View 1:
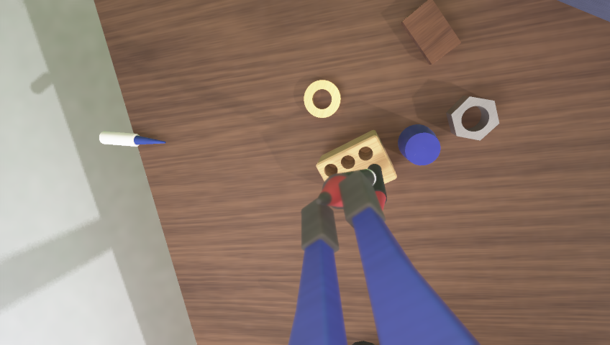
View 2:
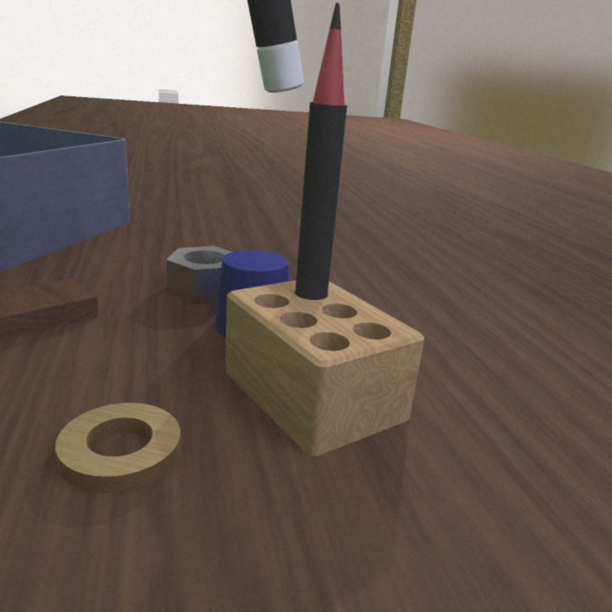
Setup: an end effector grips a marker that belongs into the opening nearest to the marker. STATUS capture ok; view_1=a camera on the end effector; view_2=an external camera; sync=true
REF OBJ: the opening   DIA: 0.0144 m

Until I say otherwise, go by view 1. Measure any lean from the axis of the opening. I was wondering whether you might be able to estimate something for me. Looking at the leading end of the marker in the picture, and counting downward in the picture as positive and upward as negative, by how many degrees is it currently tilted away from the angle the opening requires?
+14.6°
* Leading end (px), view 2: (284, 88)
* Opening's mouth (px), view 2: (271, 300)
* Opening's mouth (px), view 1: (365, 153)
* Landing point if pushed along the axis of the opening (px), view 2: (271, 300)
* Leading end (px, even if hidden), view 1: (366, 178)
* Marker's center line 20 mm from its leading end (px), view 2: (273, 24)
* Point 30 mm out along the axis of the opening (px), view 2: (276, 229)
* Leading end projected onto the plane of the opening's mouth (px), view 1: (365, 153)
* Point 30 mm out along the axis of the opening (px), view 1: (365, 161)
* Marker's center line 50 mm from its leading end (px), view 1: (358, 182)
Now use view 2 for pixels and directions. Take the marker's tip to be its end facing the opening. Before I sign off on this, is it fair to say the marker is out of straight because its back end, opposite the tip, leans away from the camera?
No
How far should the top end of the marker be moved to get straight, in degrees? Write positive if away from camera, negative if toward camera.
+7.5°
